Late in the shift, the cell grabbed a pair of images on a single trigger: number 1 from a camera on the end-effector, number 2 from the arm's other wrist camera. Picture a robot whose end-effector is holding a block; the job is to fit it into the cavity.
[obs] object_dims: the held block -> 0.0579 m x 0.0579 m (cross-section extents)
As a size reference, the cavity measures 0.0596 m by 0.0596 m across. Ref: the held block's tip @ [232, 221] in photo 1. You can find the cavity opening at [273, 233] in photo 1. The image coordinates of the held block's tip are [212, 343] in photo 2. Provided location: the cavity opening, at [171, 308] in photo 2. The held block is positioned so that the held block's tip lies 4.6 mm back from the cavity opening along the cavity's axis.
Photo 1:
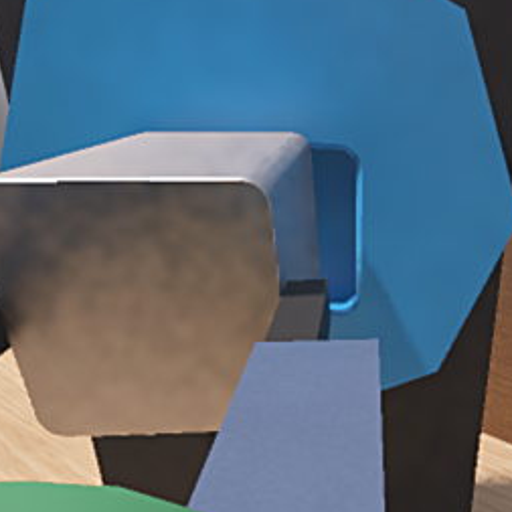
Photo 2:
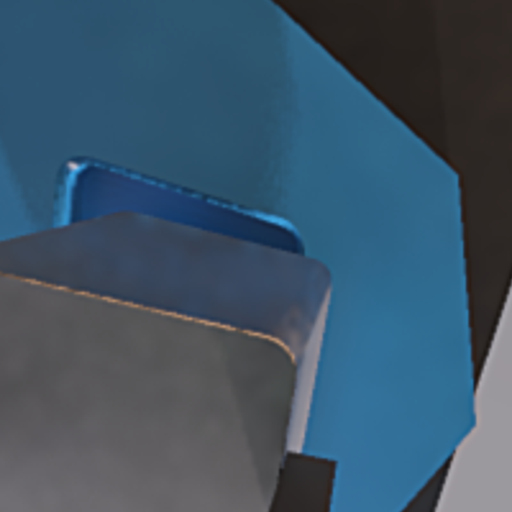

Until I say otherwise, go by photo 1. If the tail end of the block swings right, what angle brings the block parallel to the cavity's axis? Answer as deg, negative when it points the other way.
0
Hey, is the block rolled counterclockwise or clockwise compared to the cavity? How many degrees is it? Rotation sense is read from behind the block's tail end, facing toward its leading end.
3 degrees counterclockwise
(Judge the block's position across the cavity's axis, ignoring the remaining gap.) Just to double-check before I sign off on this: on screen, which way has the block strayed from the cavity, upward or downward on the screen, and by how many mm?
Upward, 6 mm
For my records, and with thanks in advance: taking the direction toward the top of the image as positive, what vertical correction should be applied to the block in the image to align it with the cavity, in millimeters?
-6 mm
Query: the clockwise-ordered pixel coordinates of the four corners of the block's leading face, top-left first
[128, 132], [309, 132], [322, 297], [164, 300]
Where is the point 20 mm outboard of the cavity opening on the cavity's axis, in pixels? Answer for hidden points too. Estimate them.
[264, 248]
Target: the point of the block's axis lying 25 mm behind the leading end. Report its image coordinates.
[216, 240]
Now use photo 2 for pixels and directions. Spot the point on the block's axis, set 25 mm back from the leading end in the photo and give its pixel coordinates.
[191, 367]
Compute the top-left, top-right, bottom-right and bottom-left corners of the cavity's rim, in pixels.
[65, 157], [301, 232], [259, 434], [48, 380]
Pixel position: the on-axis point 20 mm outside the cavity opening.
[150, 324]
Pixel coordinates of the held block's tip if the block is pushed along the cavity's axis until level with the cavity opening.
[216, 339]
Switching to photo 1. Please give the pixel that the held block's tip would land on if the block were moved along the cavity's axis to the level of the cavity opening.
[235, 218]
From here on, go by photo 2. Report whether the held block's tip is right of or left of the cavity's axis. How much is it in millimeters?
11 mm right
